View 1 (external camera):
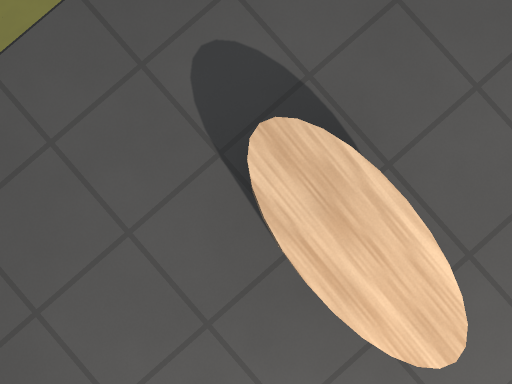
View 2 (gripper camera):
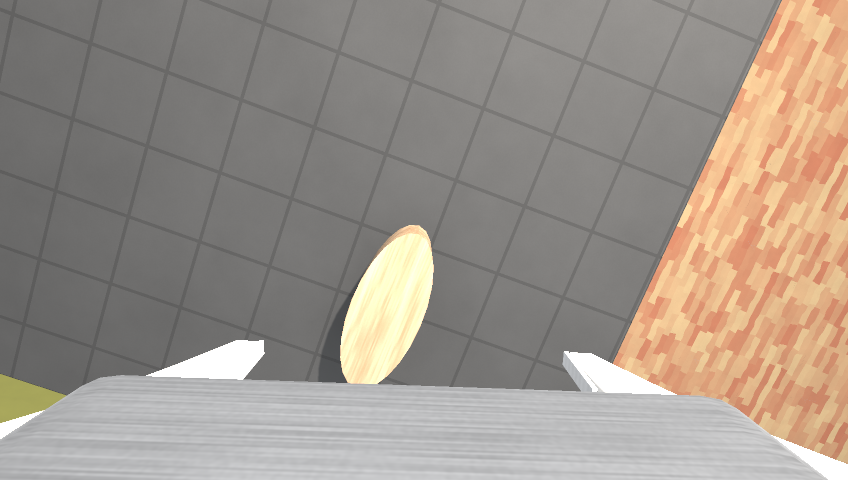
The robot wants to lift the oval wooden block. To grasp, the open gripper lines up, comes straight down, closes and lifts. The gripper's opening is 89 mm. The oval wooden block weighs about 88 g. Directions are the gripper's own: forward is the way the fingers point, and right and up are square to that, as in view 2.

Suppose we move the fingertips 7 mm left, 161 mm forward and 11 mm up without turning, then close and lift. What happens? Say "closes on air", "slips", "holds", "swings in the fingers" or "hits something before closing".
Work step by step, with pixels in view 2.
Open fingertips: (338, 230) and (476, 235)
Their height above the table: 19 mm
Way in: clear.
The fingers overlap it by 20 mm from their tips.
They meet a corner or a slope.
That's too steep for friction to hold.
Answer: slips
